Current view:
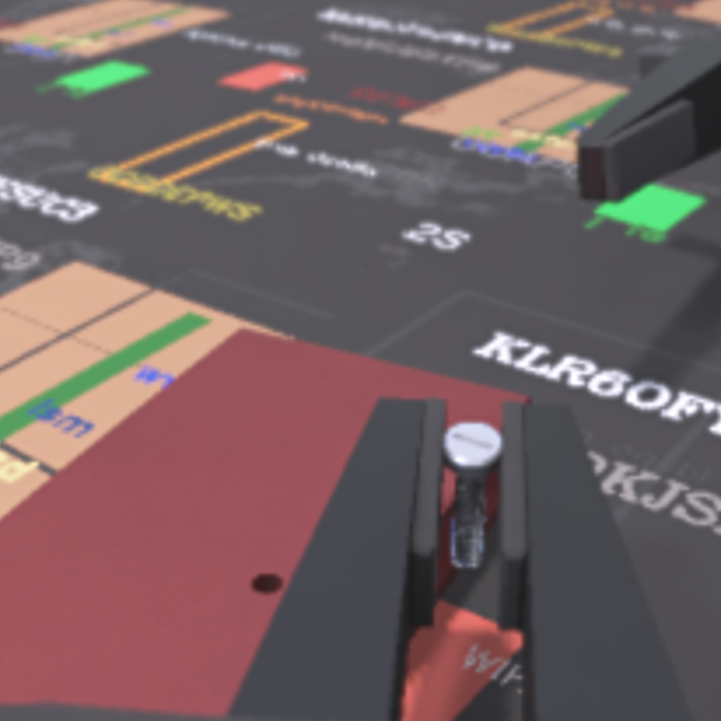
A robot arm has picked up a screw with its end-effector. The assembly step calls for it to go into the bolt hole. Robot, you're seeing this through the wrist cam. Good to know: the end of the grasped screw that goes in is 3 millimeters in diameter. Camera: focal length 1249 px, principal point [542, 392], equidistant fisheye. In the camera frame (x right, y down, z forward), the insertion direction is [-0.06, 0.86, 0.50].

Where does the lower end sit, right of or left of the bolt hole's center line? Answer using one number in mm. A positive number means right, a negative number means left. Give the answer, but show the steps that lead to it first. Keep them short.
Lower end at [467, 558], bolt hole at [267, 583]
Gap along the axis ≈ 0.4 mm
Pushed straight in, it lands at [466, 561]
Its miss has a component of 200.5 px right
Scale that way ≈ 9.93 px/mm
Offset = 200.5 / 9.93 = 20.2 mm
Answer: +20.2

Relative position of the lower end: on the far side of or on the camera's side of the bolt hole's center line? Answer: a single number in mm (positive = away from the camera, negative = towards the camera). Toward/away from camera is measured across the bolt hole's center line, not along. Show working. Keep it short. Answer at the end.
Lower end at [467, 558], bolt hole at [267, 583]
Gap along the axis ≈ 0.4 mm
Pushed straight in, it lands at [466, 561]
Its miss has a component of 18.9 px away from the camera
Scale that way ≈ 6.17 px/mm
Offset = 18.9 / 6.17 = 3.1 mm
Answer: +3.1

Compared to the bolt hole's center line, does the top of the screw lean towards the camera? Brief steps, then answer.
If it were straight, the screw would be seen about 52° from end-on
It's seen about 41° from end-on
Its top leans 52 - 41 = 11° towards the camera, so its lower end points away from the camera
Answer: Yes

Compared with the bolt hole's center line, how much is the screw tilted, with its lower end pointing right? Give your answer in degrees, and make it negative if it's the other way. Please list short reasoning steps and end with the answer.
Lower end at [467, 558]
10 mm back along its center line: [470, 489]
If it were straight, that would be at [470, 477]
The difference has a component of 1.2 px left
At about 10.3 px/mm, that's 1.2 / 10.3 = 0.1 mm
Its top leans asin(0.1 / 10) = 1° that way, so its lower end points right
Answer: +1
